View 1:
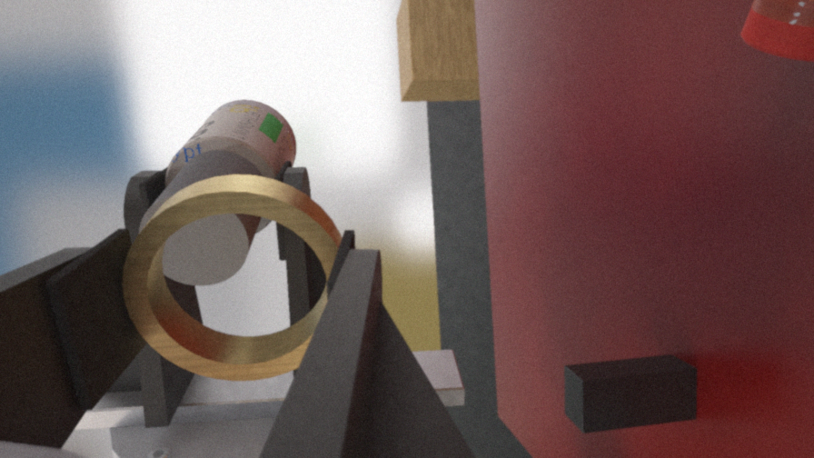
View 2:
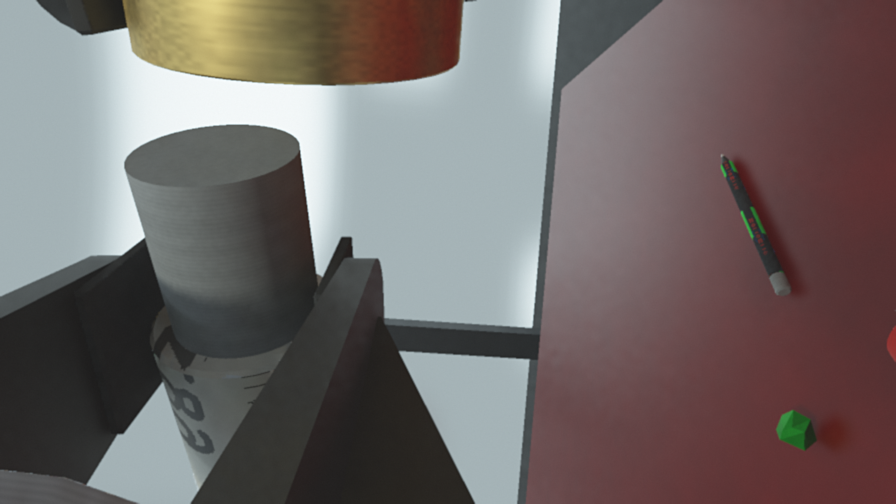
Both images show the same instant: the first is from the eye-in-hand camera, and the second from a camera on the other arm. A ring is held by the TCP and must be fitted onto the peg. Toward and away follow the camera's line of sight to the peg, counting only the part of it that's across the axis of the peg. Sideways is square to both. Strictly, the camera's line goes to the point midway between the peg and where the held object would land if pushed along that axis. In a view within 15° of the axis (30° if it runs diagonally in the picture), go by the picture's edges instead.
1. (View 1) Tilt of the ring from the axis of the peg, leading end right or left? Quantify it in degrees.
1° left
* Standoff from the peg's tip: 13 mm
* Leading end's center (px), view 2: [305, 51]
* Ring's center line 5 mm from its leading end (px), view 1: [243, 283]
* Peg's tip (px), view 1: [194, 241]
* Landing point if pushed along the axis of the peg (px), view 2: [317, 151]
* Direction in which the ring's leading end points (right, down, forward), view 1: [-0.15, -0.39, 0.91]
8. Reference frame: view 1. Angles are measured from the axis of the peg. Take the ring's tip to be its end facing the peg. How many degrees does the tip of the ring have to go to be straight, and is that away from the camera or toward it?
5°, toward the camera
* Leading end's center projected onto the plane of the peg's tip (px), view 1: [259, 236]
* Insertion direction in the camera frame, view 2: [-0.02, 0.86, 0.52]
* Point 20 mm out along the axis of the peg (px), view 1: [161, 299]
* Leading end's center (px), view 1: [247, 269]
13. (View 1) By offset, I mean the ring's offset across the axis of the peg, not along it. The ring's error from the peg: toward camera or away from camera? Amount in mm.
Toward camera, 7 mm.
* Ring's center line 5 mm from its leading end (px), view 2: [303, 5]
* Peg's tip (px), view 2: [215, 151]
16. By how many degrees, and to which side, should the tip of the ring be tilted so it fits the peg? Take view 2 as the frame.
4° to the right
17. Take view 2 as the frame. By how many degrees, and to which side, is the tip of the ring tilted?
4° to the left
